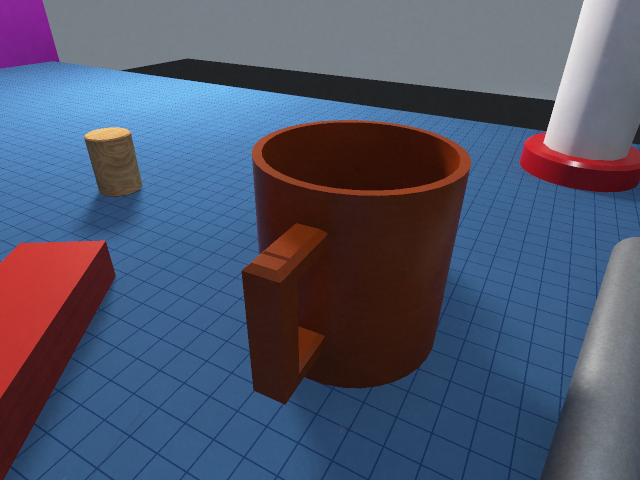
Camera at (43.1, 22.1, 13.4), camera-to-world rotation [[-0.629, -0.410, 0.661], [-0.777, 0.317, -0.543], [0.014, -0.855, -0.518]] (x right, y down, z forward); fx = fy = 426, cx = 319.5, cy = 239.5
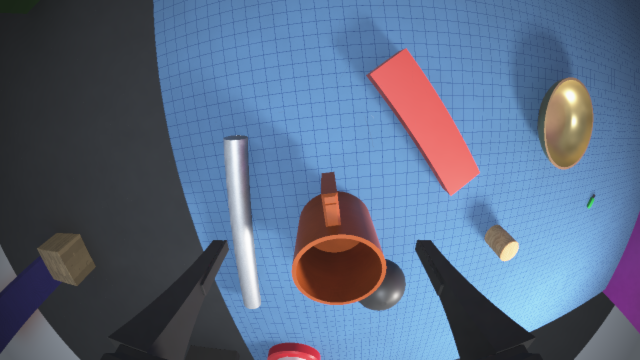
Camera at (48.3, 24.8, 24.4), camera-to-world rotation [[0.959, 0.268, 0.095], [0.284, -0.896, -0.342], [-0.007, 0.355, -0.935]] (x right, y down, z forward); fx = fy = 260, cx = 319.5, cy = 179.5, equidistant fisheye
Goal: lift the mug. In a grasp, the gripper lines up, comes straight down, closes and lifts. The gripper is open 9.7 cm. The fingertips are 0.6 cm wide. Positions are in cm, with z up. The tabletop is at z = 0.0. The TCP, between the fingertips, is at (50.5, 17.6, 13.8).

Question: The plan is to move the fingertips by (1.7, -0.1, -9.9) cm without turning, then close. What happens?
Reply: It's held firmly, and lifts cleanly.
